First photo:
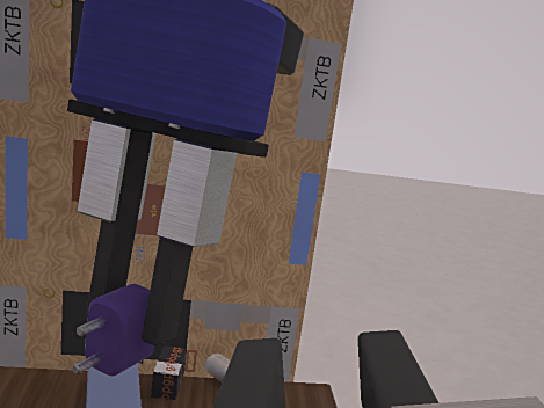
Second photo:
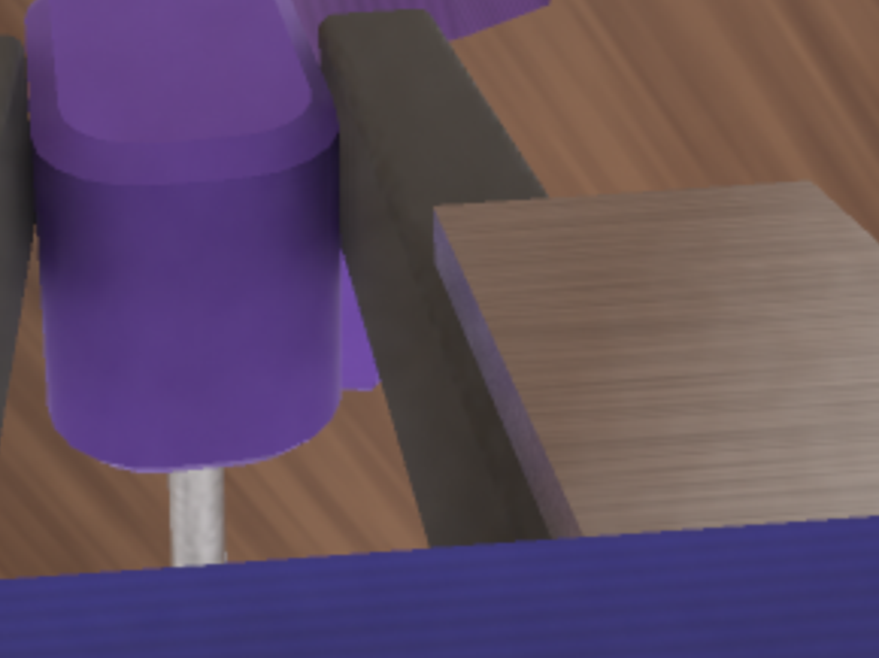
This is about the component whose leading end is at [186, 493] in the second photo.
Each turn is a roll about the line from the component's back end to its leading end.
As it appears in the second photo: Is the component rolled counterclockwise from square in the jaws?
yes
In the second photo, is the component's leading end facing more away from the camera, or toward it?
away
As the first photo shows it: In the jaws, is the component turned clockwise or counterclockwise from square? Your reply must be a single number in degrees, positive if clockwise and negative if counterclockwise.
4.3
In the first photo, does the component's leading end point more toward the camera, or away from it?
toward
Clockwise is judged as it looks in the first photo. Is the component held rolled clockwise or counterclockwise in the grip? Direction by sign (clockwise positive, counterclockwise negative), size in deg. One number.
4.3
